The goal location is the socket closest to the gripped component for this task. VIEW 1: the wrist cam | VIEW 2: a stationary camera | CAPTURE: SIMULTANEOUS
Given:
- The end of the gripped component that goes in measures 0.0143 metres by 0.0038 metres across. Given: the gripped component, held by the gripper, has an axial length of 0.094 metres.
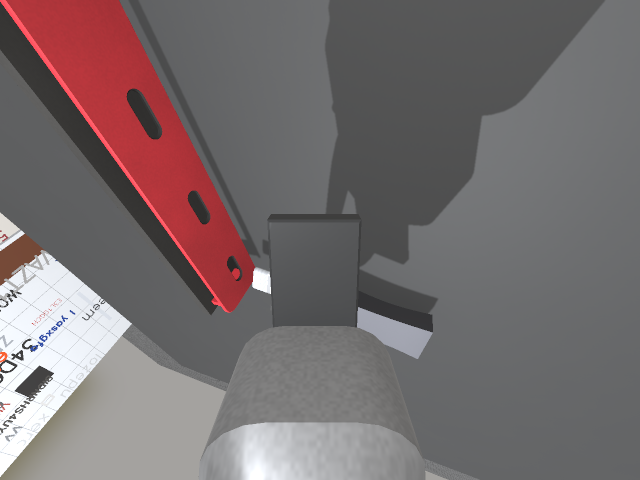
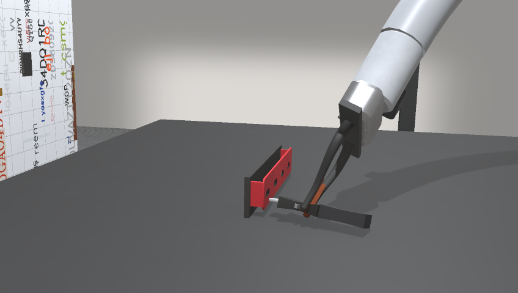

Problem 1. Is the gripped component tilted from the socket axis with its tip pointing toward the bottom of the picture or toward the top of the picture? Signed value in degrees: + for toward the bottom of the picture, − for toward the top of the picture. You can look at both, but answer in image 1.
-7
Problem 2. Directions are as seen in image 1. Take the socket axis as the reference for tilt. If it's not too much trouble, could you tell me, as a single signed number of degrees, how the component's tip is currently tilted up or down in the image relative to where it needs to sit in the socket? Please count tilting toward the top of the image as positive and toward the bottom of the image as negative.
+7°
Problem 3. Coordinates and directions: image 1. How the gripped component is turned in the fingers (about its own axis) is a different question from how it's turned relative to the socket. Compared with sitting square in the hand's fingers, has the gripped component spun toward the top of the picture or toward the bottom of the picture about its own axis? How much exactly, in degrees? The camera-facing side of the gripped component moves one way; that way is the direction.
Down, 13°
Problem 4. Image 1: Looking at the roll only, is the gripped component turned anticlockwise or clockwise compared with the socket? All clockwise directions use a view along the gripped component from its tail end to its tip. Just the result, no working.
Clockwise
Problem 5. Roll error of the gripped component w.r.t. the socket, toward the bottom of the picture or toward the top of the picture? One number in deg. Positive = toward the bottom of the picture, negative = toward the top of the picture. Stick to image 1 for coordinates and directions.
-17
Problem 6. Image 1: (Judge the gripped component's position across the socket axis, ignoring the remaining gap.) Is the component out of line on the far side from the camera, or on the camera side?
On the far side from the camera, 10.3 mm.
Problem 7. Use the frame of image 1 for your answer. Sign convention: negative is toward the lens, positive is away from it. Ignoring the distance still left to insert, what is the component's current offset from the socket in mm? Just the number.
10.3
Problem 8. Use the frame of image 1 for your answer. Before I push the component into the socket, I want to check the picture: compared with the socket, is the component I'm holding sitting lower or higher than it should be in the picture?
lower
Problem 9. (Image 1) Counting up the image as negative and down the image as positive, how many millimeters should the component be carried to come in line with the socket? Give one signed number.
-2.3 mm
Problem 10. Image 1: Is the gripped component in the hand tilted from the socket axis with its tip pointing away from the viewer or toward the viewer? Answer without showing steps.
Toward
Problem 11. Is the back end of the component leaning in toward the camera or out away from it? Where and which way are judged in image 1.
away
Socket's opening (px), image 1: (235, 268)
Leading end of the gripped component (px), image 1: (254, 277)
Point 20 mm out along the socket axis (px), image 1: (267, 275)
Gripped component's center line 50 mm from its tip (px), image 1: (341, 307)
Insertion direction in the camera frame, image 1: [-0.91, -0.13, 0.39]
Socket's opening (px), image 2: (267, 192)
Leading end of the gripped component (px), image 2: (271, 199)
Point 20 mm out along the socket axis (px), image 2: (288, 194)
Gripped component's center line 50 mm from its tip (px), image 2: (320, 210)
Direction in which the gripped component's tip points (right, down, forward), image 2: [-0.87, -0.16, 0.47]
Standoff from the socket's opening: 6.1 mm
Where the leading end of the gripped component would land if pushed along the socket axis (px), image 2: (265, 199)
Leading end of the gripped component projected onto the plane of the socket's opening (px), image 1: (245, 275)
